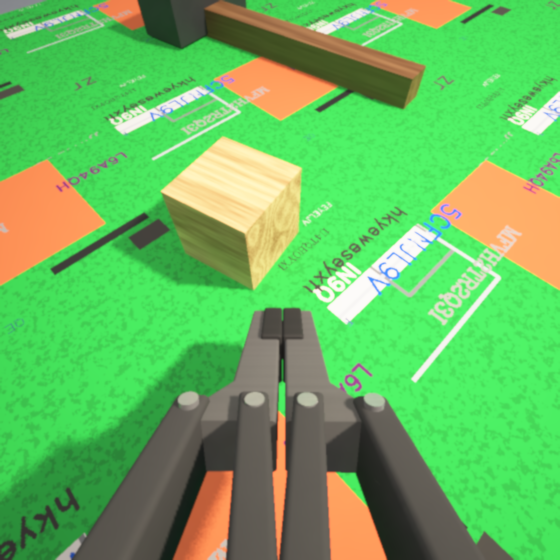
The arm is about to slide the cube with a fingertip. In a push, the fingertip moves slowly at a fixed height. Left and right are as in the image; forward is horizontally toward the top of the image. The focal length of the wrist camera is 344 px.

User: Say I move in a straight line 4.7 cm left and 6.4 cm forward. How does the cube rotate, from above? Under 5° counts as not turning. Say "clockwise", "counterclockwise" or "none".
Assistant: clockwise
